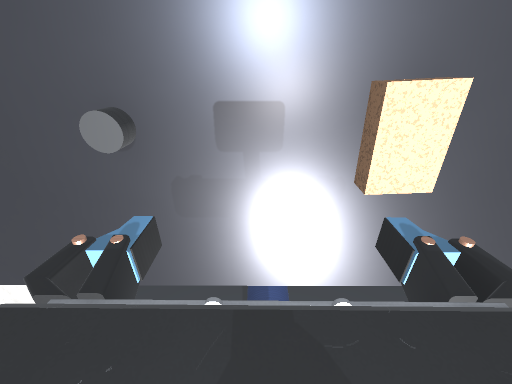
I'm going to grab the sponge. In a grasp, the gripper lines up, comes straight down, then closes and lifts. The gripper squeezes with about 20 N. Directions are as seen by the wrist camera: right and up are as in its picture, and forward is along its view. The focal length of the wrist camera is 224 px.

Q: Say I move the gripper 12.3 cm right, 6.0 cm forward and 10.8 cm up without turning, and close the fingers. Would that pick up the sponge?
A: Yes
